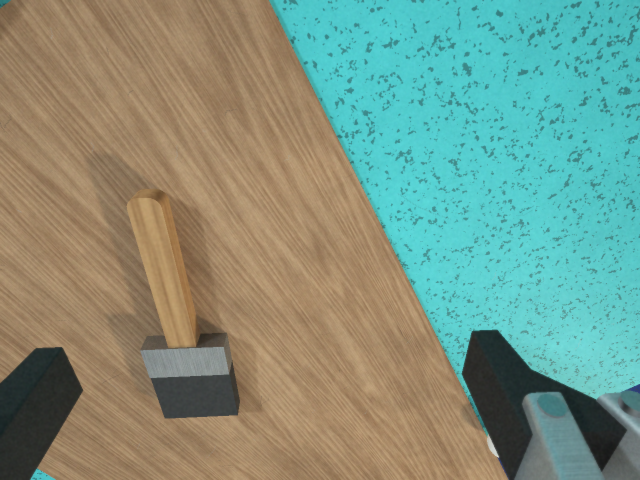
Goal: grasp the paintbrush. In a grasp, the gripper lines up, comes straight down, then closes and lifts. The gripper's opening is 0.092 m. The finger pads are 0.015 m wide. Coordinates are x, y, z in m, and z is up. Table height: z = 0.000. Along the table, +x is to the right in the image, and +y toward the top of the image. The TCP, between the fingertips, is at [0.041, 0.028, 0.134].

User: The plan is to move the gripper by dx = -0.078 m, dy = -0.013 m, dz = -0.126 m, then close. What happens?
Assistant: It's held firmly, and lifts cleanly.

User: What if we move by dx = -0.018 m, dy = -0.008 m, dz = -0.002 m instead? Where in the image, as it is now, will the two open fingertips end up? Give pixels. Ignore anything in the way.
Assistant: [11, 388] and [386, 372]

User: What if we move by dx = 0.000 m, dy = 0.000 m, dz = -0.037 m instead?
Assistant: [133, 277] and [424, 266]
